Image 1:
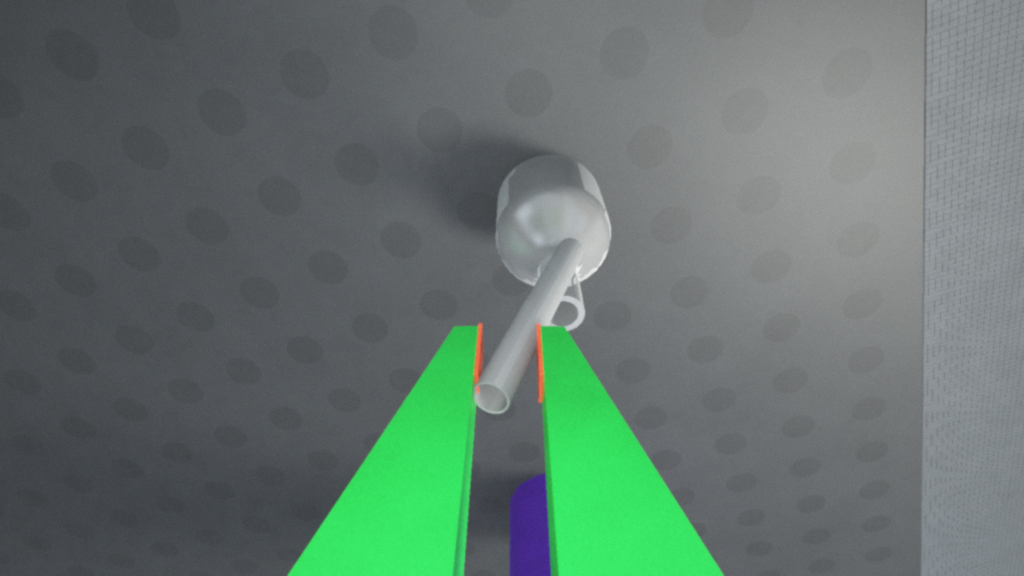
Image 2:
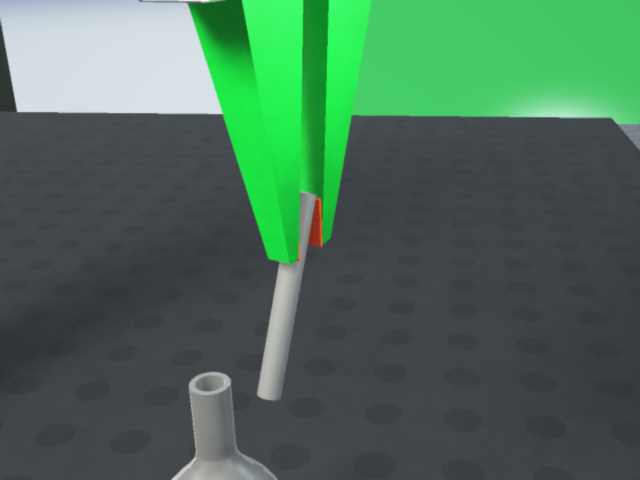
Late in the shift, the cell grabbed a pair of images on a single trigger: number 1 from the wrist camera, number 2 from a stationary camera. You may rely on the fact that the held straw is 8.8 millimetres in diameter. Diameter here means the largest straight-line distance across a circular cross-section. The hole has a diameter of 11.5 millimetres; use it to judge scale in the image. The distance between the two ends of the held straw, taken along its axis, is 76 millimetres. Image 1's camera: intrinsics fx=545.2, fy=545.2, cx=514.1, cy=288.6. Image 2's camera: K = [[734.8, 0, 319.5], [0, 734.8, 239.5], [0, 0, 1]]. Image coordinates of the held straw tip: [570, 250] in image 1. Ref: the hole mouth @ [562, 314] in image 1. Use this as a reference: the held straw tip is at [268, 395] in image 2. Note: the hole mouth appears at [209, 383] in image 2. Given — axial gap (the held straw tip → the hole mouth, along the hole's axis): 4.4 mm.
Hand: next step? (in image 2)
Swing the held straw's rear end 14 deg to the left and 13 deg toward the viewer, pivoting on its tip. Move the held straw 21.7 mm to the left and 19.7 mm away from the viewer. Then guide it straight in.
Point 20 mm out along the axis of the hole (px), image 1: [567, 348]
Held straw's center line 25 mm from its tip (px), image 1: [551, 286]
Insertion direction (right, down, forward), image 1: [0.00, -0.55, 0.84]
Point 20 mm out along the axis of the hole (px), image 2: [205, 338]
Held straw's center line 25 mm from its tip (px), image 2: [280, 330]
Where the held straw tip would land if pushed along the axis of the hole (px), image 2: [269, 405]
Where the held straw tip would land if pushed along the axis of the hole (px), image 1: [569, 243]

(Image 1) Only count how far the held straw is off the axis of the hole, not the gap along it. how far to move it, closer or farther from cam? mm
farther, 28.7 mm

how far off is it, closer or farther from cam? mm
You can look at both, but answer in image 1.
closer, 28.7 mm
